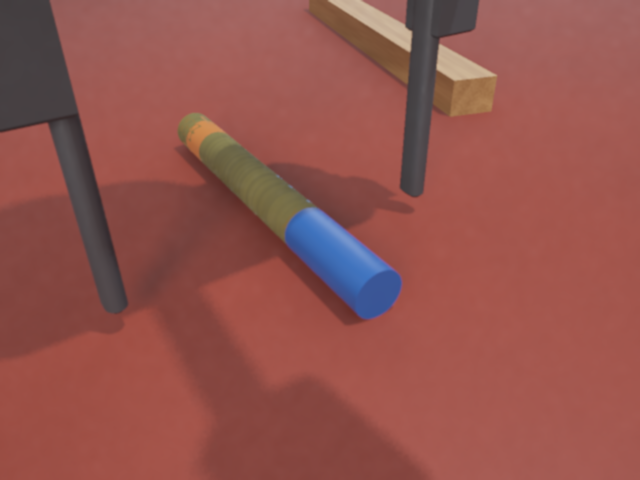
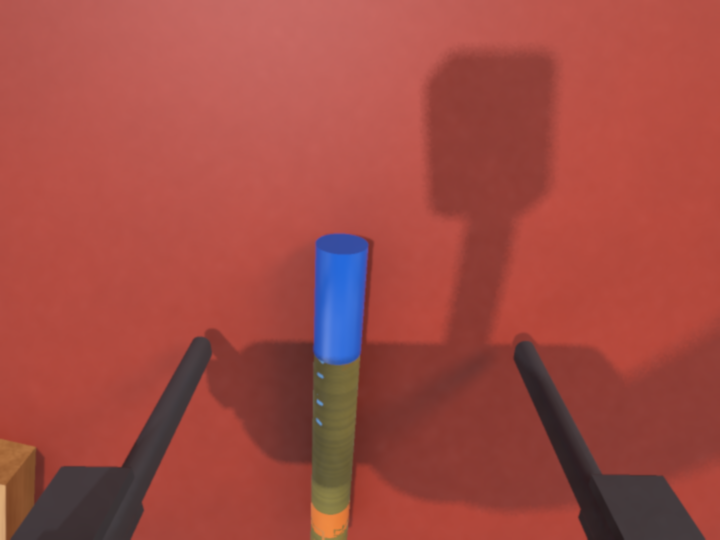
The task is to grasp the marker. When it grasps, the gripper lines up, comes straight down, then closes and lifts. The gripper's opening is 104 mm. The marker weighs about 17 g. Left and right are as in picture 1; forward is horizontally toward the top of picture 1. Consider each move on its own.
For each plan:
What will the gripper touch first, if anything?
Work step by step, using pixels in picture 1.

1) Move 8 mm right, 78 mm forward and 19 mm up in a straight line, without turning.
Path of the gripper's tip: (284, 242) to (310, 101)
Height above the table: 7 mm to 25 mm
Nothing is in the way.
Answer: Nothing

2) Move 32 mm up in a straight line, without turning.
Path of the gripper's tip: (284, 242) to (279, 151)
Height above the table: 7 mm to 39 mm
Nothing is in the way.
Answer: Nothing
